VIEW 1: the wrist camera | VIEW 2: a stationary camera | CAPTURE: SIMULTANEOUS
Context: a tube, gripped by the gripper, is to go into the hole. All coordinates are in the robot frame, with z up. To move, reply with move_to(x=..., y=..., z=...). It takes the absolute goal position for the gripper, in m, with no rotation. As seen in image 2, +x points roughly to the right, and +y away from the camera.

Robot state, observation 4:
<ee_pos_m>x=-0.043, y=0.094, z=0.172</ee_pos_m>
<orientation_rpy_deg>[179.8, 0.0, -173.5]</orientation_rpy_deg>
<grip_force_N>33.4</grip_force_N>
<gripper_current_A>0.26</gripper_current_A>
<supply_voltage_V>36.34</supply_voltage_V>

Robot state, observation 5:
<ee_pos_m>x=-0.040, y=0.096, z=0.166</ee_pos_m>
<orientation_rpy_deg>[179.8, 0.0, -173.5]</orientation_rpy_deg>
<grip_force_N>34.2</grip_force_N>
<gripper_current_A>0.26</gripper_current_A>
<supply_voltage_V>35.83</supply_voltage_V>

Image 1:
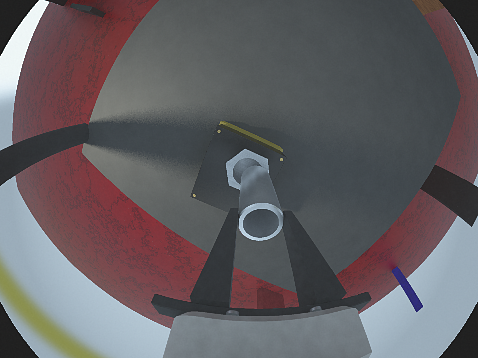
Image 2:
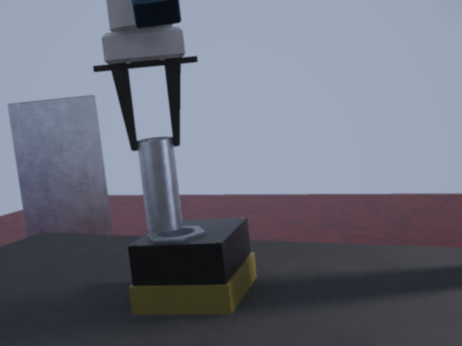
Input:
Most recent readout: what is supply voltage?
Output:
35.83 V
